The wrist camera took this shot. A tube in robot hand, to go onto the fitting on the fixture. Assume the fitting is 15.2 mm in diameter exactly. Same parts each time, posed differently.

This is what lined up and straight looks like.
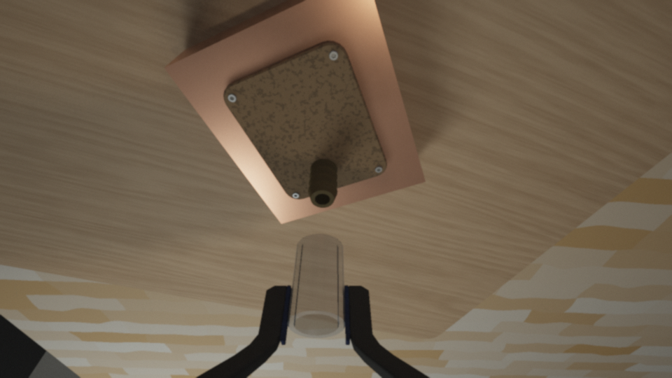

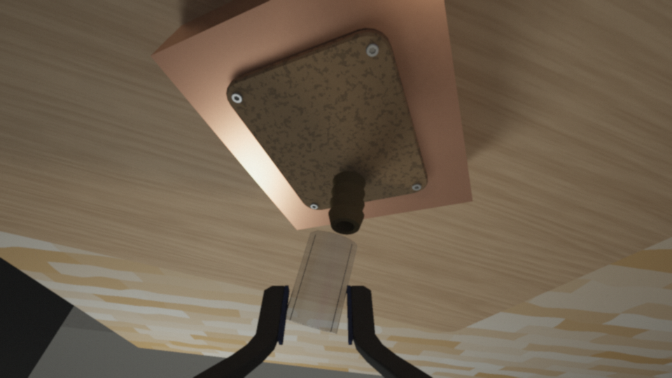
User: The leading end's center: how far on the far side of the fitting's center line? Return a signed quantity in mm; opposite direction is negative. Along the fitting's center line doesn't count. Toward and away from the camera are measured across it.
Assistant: 3.0

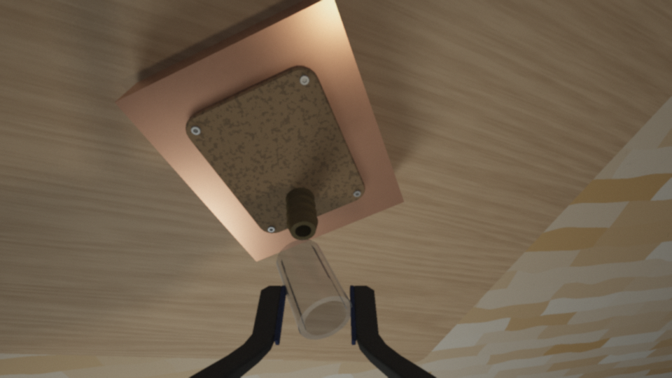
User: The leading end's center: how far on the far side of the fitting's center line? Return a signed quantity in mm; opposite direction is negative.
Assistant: 1.3

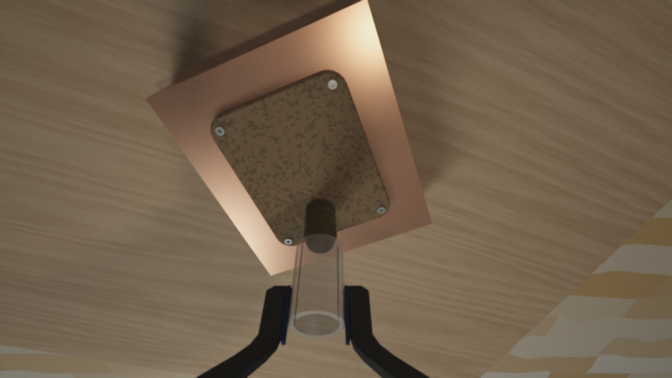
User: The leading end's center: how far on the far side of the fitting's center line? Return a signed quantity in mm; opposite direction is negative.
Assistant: 0.0

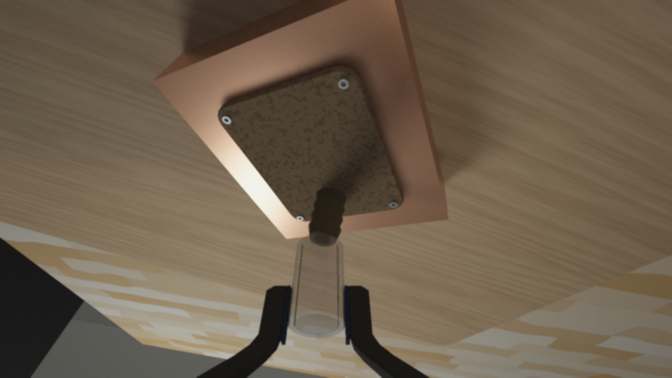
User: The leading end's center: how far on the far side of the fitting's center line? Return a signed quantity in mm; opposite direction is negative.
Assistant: -1.8

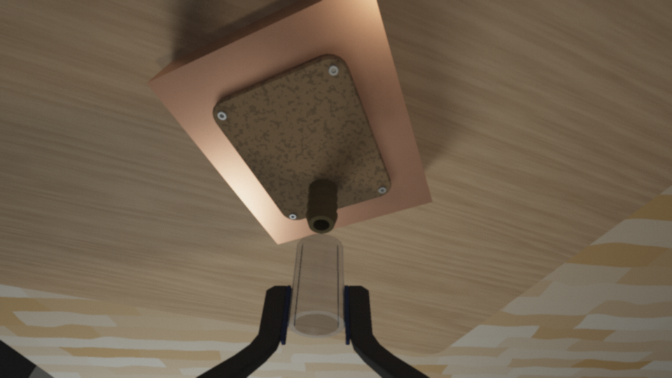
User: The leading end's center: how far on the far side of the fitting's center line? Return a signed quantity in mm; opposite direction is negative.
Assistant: 0.0

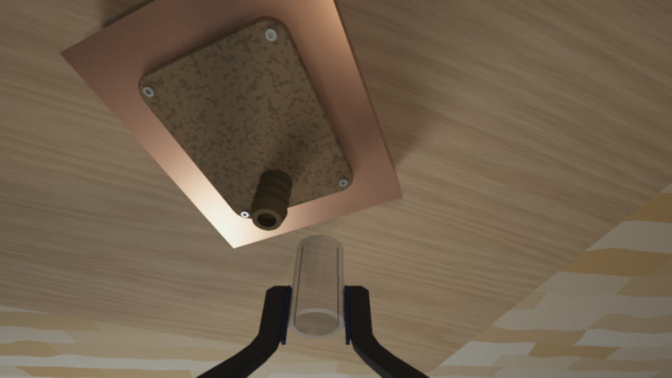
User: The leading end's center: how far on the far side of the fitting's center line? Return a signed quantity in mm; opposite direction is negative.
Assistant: 13.6
